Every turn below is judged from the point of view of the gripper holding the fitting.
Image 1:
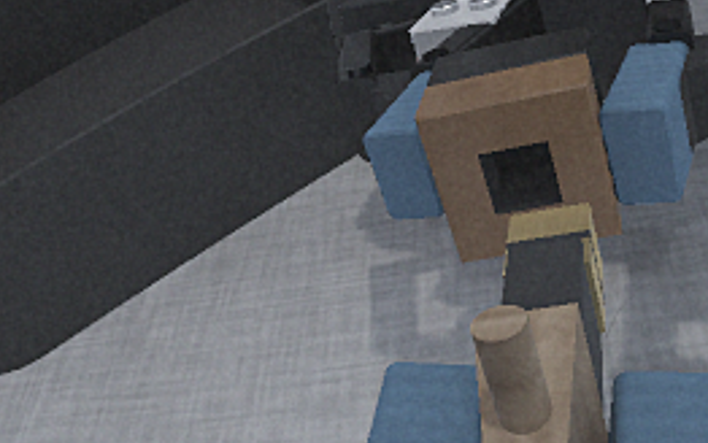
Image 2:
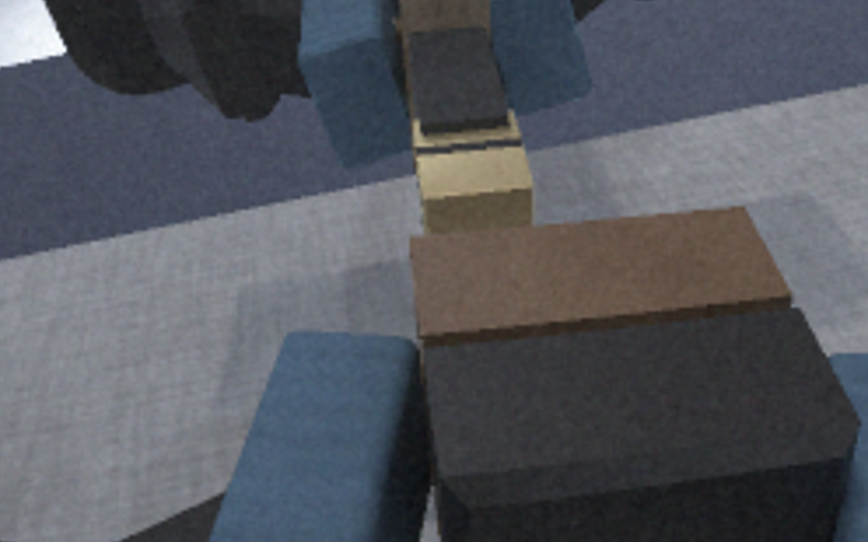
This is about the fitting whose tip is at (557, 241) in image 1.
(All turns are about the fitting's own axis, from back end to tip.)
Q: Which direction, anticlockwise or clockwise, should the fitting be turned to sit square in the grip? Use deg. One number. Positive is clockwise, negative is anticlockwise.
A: 13
